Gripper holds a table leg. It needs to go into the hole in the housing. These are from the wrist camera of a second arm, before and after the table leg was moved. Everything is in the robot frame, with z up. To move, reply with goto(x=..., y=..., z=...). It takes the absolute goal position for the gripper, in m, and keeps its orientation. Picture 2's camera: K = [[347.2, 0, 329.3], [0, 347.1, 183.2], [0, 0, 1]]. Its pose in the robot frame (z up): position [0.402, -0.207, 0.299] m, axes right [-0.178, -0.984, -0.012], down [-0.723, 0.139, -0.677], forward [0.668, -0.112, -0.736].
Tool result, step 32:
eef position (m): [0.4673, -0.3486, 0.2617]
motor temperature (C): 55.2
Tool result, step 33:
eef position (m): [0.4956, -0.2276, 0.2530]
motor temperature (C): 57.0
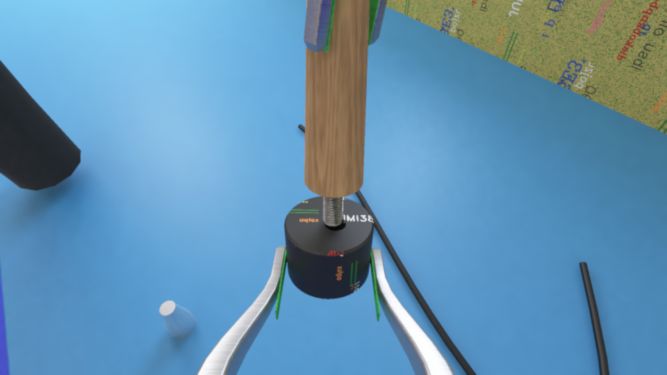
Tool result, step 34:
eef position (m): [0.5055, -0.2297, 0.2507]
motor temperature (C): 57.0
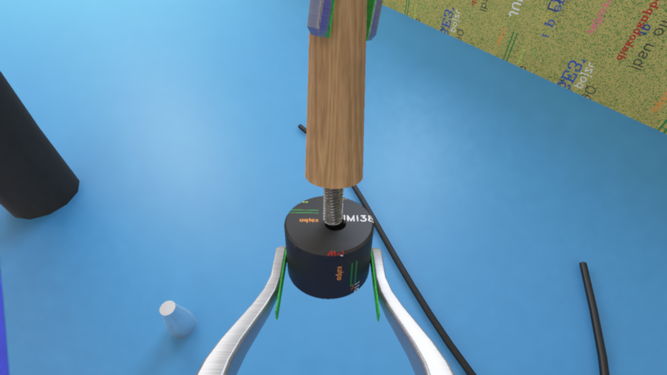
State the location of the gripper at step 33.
[0.4956, -0.2276, 0.2530]
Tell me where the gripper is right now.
[0.5055, -0.2297, 0.2507]
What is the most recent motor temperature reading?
57.0 C
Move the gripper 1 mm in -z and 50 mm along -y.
goto(x=0.5055, y=-0.2797, z=0.2497)
